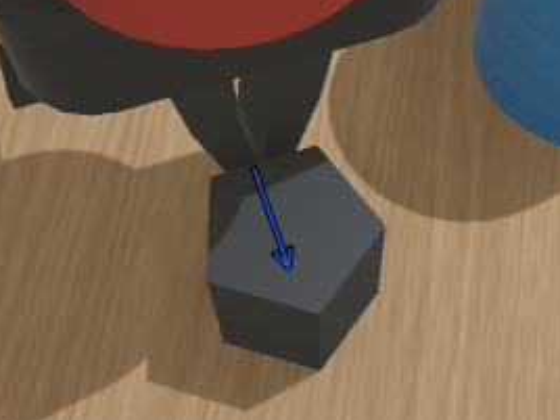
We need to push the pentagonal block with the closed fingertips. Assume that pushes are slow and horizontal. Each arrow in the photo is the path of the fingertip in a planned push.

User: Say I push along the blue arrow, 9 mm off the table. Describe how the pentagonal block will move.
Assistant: It slides along with almost no turn.
